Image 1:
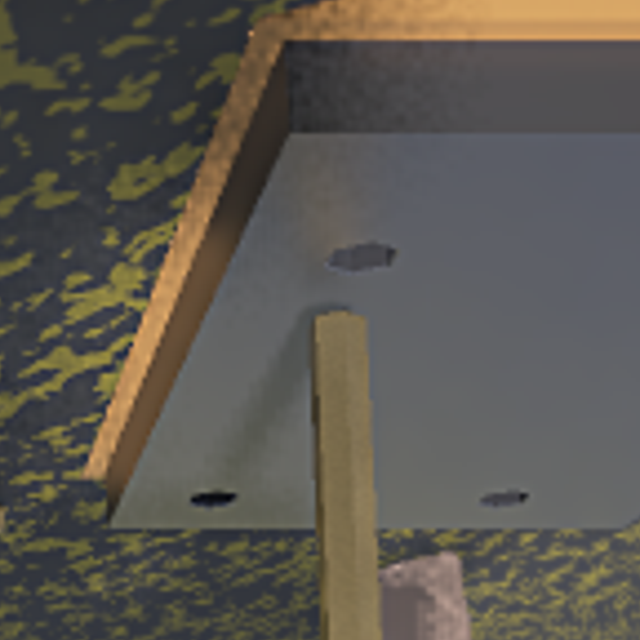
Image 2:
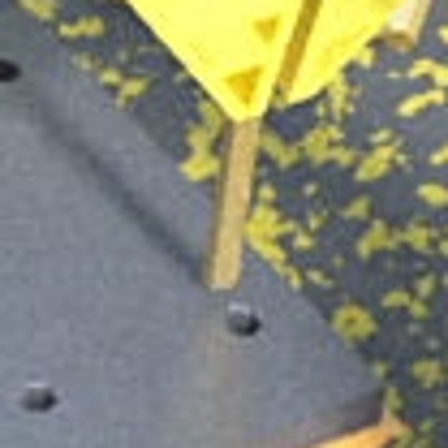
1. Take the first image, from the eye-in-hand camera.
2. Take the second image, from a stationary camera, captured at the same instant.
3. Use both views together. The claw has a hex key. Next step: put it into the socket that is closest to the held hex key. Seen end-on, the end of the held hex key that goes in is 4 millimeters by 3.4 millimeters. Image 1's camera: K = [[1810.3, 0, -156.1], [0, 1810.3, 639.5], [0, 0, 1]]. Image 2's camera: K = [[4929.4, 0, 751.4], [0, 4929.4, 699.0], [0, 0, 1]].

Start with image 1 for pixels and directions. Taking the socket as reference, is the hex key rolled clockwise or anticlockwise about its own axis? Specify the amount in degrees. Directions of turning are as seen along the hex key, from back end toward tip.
Hard to tell from this view: probably between 22° clockwise and 10° anticlockwise. I'd look again from closer, or from another side.
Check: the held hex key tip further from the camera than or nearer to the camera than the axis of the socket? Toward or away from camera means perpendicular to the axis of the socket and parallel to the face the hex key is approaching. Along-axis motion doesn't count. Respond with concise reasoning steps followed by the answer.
Image 1: tip at [336, 320], socket at [361, 259]
Image 2: tip at [219, 279], socket at [241, 321]
Let g be the gap along the axis, d the offset away from image 1's camera, and s the offset to the right in image 1
s ≈ -1.9 mm
In image 1 it looks 3.9 mm out along the axis: 0.91 g + 0.42 d = 3.9
In image 2 it looks -3.1 mm across the axis (right is positive): -0.83 d - 0.56 s = -3.1
Solving: g = 2.0 mm, d = 5.0 mm
Final answer: further
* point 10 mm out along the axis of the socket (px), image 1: [372, 401]
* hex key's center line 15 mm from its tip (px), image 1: [346, 529]
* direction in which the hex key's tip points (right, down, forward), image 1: [0.03, -0.97, 0.25]
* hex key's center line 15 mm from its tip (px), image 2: [234, 175]
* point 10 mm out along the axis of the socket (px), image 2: [250, 254]
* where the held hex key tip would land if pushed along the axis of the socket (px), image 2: [217, 292]
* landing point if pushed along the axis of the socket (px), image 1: [334, 294]
